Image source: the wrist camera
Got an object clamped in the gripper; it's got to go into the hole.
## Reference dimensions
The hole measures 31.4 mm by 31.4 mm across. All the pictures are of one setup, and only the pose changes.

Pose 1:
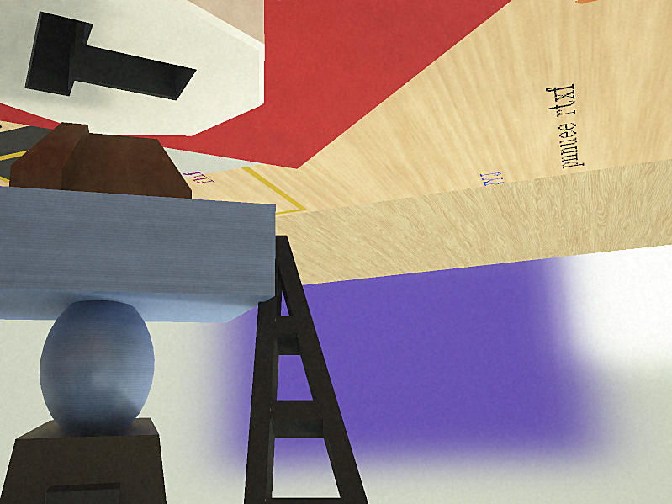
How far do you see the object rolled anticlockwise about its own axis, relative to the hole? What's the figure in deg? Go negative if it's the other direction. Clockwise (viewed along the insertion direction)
12

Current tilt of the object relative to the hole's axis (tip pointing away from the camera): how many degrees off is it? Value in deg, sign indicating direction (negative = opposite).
-4
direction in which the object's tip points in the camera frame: [-0.01, -0.98, 0.18]

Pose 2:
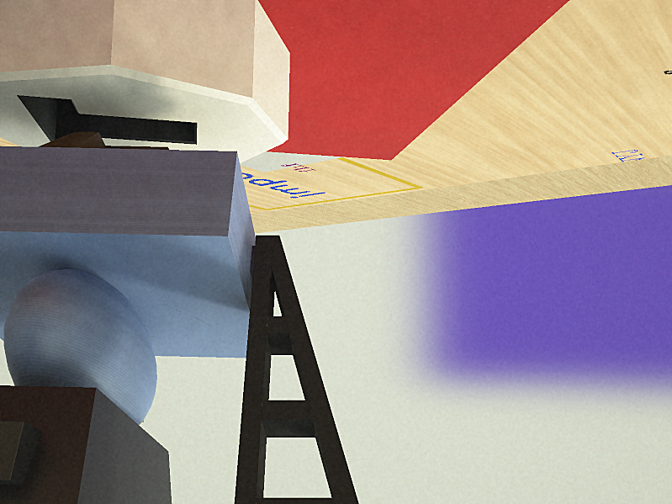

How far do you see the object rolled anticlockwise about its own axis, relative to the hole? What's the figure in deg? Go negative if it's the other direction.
12

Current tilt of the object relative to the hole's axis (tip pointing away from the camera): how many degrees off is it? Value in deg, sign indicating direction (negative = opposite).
19
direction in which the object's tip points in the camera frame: [0.02, -0.89, 0.46]
